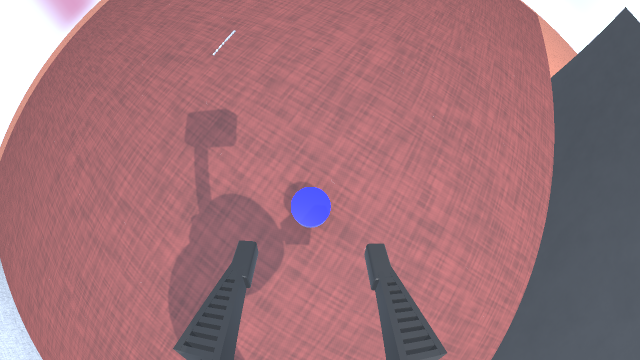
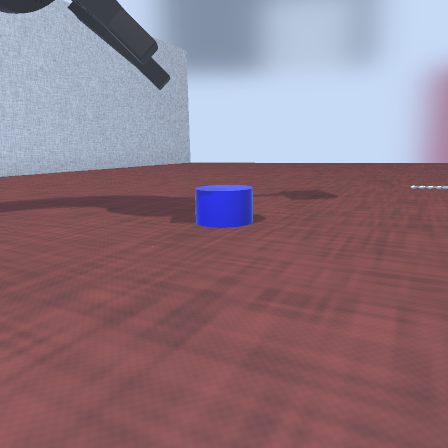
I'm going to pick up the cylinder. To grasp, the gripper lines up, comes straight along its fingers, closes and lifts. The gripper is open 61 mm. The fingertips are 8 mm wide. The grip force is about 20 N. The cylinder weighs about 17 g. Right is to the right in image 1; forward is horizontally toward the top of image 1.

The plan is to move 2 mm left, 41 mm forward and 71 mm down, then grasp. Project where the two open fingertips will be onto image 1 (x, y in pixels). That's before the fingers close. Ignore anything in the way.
[275, 199] and [344, 200]

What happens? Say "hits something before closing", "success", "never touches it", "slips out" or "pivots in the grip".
success

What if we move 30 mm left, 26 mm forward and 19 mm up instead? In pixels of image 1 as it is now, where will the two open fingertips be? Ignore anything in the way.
[199, 194] and [313, 198]

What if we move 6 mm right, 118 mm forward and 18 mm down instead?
[281, 90] and [358, 92]

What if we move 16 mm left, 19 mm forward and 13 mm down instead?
[239, 216] and [335, 219]

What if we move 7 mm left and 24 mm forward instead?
[248, 206] and [352, 208]

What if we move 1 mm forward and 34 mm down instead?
[268, 244] and [354, 246]

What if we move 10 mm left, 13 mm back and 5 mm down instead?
[243, 268] and [347, 272]

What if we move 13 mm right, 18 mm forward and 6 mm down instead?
[282, 217] and [383, 218]

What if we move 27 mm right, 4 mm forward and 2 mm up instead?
[305, 241] and [409, 239]
